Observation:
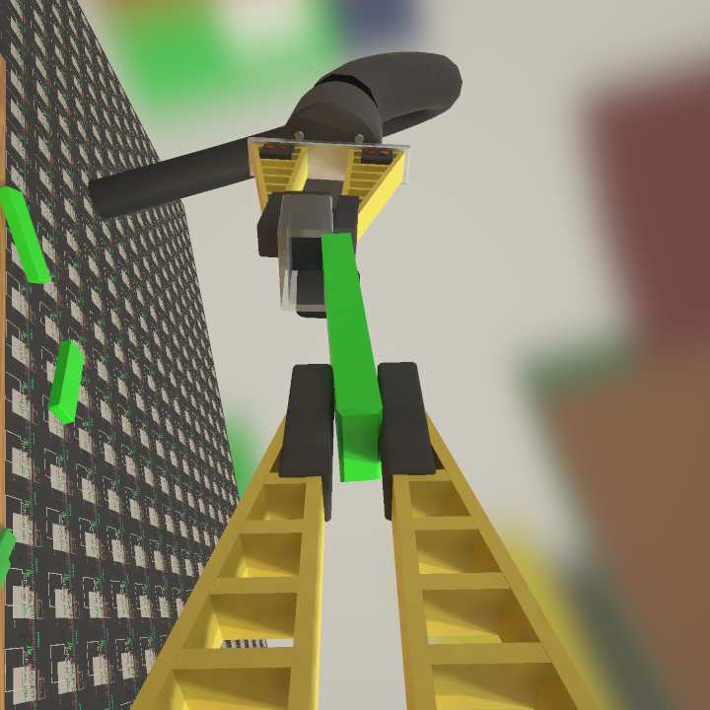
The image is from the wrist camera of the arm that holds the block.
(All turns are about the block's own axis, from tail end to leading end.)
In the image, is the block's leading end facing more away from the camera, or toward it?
away

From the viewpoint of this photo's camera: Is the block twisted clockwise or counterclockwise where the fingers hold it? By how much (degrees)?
clockwise, 0.1 deg
